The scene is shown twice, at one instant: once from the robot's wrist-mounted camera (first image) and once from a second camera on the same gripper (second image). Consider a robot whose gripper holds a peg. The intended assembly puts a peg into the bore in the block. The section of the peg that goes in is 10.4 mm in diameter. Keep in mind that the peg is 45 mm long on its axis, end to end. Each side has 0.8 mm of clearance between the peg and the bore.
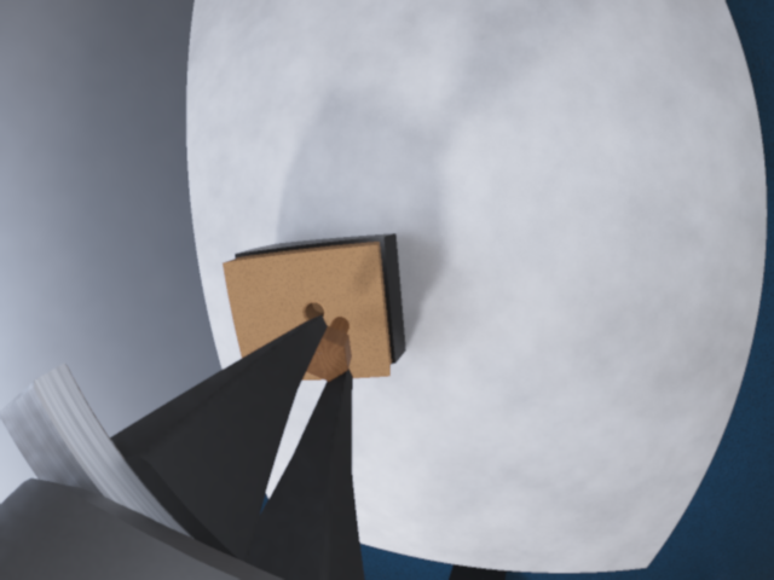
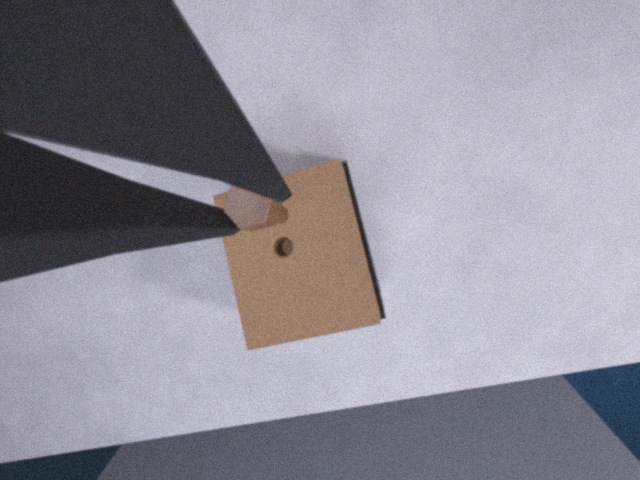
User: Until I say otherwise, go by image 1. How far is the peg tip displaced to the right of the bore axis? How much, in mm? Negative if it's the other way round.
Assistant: 17
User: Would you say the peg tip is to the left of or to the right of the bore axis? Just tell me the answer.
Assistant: Right
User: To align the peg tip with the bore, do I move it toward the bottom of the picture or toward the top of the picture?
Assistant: Up
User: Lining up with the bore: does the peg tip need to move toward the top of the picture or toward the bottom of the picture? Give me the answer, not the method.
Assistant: Up
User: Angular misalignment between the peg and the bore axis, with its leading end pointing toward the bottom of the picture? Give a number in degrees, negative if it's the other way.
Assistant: 0
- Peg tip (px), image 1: (340, 325)
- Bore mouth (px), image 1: (314, 312)
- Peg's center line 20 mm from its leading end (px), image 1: (334, 338)
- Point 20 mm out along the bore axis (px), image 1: (305, 323)
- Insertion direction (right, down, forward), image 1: [0.01, -0.24, 0.97]
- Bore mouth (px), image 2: (282, 246)
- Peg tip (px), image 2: (279, 214)
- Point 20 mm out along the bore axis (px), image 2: (271, 246)
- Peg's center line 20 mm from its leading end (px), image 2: (267, 210)
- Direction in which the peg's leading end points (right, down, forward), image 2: [0.17, 0.02, 0.99]
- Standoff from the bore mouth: 10 mm
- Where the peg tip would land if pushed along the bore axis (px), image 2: (284, 216)
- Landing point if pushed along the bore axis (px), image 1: (343, 319)
